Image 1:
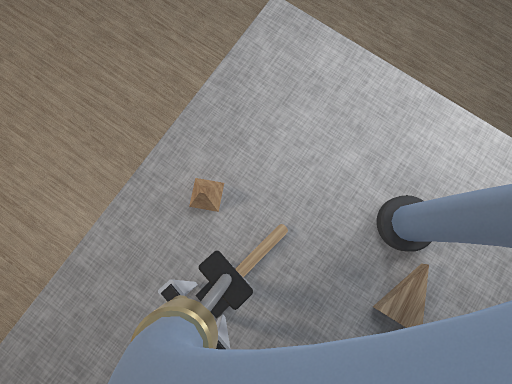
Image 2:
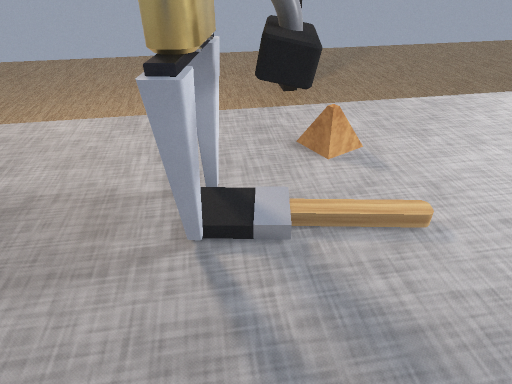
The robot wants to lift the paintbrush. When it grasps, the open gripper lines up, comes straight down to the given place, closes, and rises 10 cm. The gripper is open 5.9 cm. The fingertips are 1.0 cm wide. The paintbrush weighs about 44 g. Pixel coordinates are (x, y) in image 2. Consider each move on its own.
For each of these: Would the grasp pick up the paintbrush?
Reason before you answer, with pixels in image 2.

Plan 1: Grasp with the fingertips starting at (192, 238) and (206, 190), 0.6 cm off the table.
Way in: clear.
The fingers overlap it by 0.6 cm from their tips.
Width at the pads: 4.7 cm
Once gripped, the pads press on it head-on.
Weight: about 44 g
Center of mass: (287, 211), 6.6 cm horizontally from the middle of where it's gripped
The pads can hold that.
Answer: Yes

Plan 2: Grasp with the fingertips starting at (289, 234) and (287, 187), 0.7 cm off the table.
Way in: clear.
The fingers overlap it by 0.6 cm from their tips.
Width at the pads: 4.7 cm
Once gripped, the pads press on it head-on.
Weight: about 44 g
Center of mass: (287, 211), 0.1 cm horizontally from the middle of where it's gripped
The pads can hold that.
Answer: Yes
